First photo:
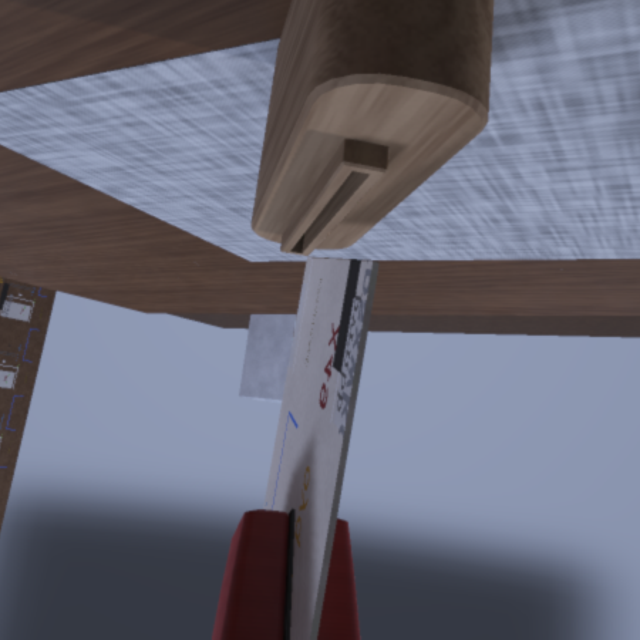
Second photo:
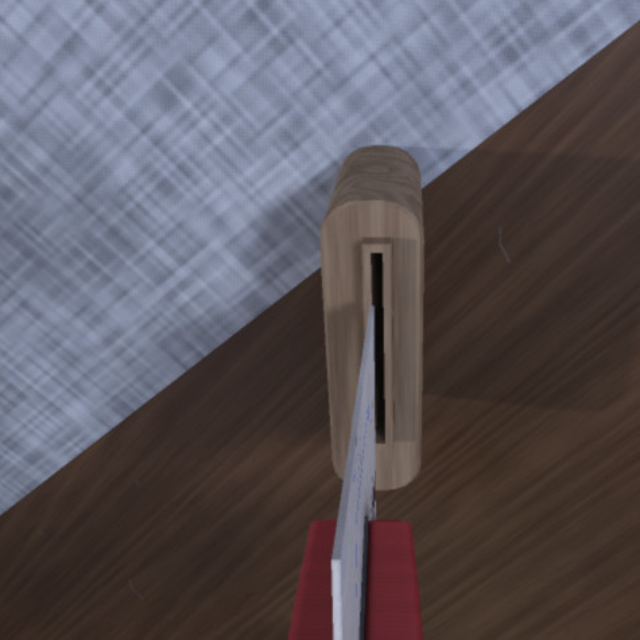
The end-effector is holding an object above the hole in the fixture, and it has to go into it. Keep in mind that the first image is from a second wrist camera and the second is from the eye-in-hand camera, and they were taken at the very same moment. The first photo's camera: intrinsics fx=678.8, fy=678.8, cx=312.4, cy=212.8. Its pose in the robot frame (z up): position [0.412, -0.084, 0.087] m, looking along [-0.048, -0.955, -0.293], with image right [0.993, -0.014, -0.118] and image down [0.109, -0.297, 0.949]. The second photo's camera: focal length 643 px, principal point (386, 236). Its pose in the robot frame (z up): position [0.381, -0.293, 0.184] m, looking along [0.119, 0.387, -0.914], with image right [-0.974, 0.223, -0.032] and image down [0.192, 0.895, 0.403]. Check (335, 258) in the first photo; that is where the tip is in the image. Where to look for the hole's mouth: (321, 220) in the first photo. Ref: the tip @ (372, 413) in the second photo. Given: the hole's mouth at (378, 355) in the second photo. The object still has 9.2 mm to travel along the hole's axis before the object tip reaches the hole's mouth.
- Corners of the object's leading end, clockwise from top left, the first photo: (308, 256), (370, 259), (377, 260), (312, 257)
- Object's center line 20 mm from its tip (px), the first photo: (314, 376)
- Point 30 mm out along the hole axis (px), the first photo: (302, 385)
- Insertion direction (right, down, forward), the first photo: [0.12, -0.95, 0.29]
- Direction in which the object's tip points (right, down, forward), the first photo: [0.17, -0.98, 0.08]
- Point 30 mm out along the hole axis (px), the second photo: (372, 439)
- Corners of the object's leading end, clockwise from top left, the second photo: (369, 311), (373, 311), (375, 508), (372, 508)
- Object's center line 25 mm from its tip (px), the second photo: (367, 470)
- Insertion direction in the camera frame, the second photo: [0.03, -0.40, 0.91]
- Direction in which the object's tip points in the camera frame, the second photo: [0.02, -0.20, 0.98]
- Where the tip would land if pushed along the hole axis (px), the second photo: (374, 389)
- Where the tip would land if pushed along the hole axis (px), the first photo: (341, 206)
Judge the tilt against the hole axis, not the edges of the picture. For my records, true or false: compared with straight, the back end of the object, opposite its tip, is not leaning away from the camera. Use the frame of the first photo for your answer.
False
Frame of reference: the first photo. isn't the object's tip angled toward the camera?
yes
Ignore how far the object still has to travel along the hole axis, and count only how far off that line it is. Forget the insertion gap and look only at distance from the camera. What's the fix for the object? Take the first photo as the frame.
Move it away from the camera.
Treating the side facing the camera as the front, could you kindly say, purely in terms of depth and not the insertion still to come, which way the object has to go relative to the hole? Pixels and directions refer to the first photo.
Toward the back
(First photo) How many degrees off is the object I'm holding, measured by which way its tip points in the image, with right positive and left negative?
3°
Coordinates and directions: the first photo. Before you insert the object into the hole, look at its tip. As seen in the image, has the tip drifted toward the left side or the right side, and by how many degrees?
The right side, 3 degrees
